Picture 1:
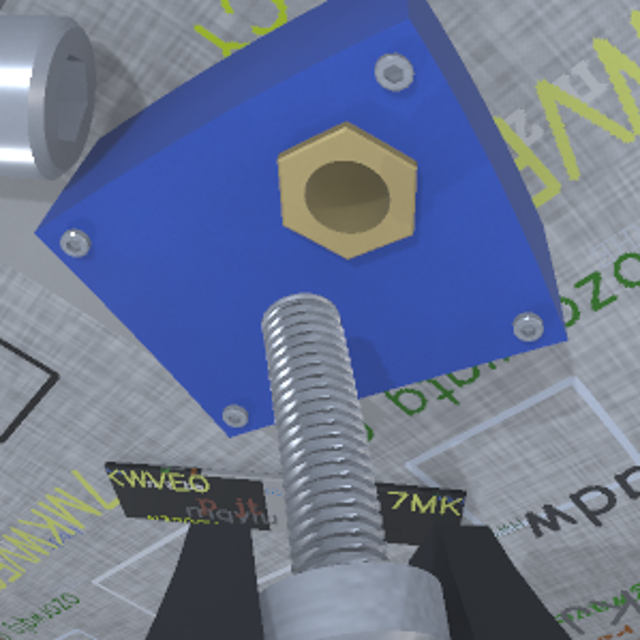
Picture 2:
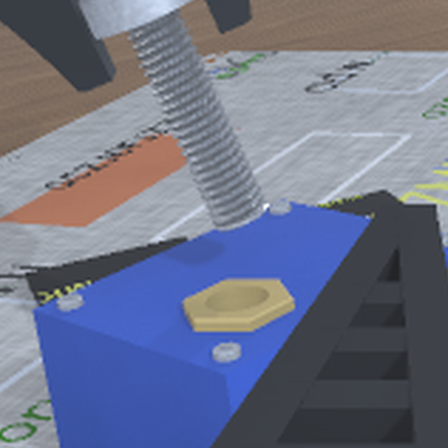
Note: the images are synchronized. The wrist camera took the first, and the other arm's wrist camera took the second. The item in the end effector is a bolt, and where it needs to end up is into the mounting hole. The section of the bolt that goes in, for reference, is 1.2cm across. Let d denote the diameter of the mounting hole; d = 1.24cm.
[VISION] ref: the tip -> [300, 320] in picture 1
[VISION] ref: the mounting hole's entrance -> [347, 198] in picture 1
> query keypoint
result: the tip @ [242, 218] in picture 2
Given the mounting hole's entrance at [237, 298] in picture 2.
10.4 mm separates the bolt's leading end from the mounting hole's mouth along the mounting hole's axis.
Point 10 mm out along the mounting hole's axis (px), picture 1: [342, 235]
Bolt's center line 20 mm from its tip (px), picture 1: [320, 429]
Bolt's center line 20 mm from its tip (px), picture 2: [202, 129]
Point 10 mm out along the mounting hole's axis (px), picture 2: [229, 250]
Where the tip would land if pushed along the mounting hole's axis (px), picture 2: [249, 266]
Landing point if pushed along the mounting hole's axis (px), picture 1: [308, 278]

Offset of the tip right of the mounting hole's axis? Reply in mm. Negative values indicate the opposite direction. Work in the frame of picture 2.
3.5

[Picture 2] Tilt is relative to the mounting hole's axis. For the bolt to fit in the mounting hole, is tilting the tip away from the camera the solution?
Yes

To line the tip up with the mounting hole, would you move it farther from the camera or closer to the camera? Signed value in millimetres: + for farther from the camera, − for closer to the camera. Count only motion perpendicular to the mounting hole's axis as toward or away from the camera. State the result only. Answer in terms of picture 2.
-16.0

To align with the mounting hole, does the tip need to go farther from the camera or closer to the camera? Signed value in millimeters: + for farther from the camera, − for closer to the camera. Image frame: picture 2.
-16.0
